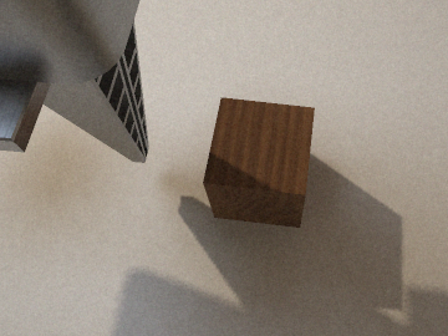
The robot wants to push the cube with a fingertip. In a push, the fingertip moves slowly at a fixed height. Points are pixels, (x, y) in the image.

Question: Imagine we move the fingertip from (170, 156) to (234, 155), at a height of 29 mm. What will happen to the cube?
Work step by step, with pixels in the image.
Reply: In the image, it goes mostly right.
The center of mass is at (262, 165). Projected to the push's height, it's at (261, 155).
The push's line passes through the center of mass.
Pushing right, through the center of mass, slides it with almost no turn.
Answer: It slides along with almost no turn.
